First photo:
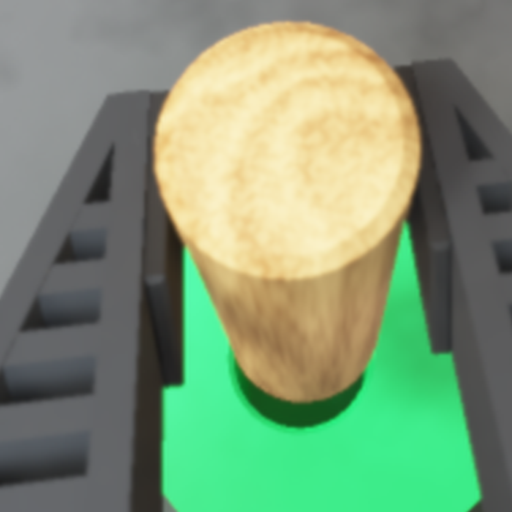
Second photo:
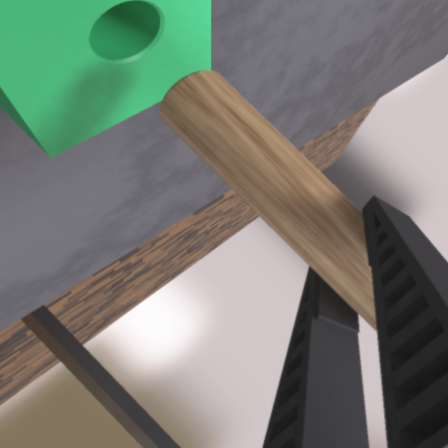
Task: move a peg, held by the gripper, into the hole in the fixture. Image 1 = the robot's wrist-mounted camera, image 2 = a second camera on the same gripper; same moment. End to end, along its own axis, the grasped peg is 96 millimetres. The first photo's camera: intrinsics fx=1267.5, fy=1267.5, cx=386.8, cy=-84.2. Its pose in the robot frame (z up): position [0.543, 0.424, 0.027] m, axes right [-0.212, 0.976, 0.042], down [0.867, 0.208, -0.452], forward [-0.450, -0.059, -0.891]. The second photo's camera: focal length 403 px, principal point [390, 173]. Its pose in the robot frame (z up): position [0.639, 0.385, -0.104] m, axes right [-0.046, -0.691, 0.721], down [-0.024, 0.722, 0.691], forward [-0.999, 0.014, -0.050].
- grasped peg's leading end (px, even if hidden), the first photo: [304, 323]
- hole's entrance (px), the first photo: [301, 355]
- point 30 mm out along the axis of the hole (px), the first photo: [298, 326]
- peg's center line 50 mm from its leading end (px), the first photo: [298, 253]
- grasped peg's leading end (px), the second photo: [189, 94]
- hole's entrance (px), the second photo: [129, 33]
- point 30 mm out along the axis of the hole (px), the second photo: [193, 96]
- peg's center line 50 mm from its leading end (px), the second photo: [299, 202]
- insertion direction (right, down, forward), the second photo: [-0.72, -0.69, 0.05]
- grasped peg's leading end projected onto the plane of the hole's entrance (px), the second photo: [129, 36]
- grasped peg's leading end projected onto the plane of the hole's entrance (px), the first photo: [307, 350]

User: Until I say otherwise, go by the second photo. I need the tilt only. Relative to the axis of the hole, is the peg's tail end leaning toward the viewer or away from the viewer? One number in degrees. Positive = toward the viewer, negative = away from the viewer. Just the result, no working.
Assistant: 0

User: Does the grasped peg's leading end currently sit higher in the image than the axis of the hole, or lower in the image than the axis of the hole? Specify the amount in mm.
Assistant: lower, 0.5 mm

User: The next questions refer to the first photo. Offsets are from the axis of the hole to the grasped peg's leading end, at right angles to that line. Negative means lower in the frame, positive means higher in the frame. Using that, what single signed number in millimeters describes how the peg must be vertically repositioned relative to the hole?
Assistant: -0.8 mm
